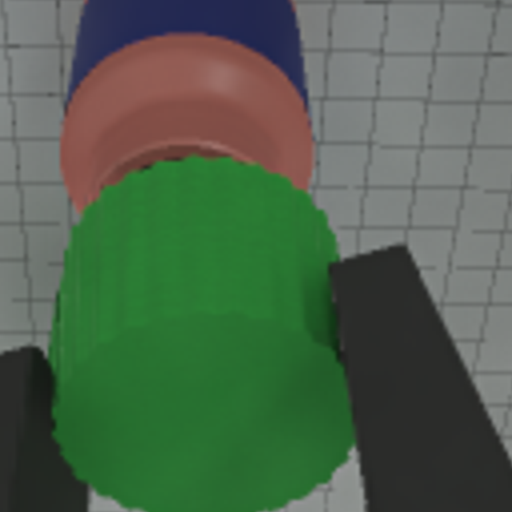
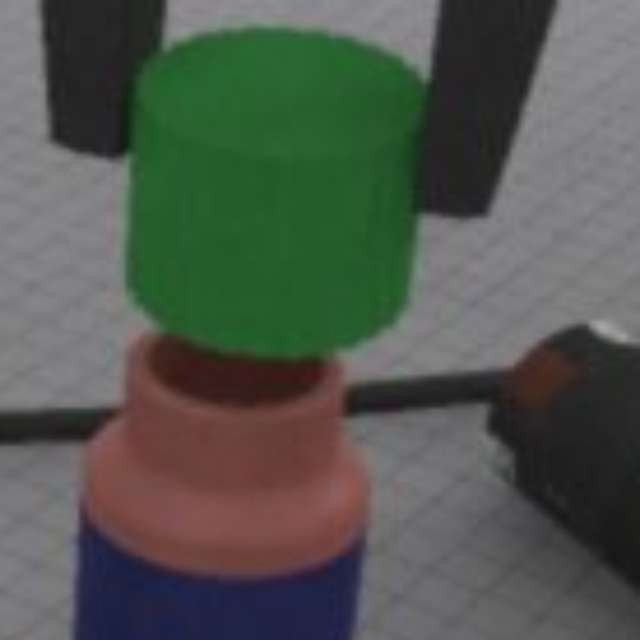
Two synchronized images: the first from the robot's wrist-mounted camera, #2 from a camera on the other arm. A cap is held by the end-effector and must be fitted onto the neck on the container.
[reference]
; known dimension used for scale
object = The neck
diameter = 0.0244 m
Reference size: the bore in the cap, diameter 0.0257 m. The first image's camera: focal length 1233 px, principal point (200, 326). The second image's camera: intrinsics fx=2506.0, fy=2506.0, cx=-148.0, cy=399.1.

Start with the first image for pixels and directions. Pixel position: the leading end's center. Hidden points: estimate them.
(201, 268)
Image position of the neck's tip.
(185, 229)
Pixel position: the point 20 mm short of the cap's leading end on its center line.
(207, 399)
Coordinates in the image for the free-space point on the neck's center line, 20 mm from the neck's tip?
(183, 339)
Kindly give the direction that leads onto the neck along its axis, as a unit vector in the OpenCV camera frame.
[0.00, -0.64, 0.76]
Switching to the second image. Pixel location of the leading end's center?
(266, 282)
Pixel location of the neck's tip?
(235, 362)
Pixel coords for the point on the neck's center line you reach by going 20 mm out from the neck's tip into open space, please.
(249, 199)
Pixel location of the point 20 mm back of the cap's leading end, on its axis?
(280, 119)
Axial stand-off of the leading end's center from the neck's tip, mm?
9.9 mm
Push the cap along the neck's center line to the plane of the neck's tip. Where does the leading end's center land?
(258, 362)
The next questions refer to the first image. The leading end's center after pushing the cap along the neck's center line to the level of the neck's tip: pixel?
(201, 217)
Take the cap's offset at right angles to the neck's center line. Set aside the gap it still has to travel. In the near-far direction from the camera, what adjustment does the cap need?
Move it farther from the camera.
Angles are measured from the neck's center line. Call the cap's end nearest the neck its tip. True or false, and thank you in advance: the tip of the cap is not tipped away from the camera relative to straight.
True
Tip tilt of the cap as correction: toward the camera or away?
As correction, the tip should be tilted 4° away from the camera.
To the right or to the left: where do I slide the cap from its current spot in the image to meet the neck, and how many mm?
To the left, 1.9 mm
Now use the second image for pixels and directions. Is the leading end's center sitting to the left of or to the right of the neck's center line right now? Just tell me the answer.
Right
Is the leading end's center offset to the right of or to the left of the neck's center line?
Right
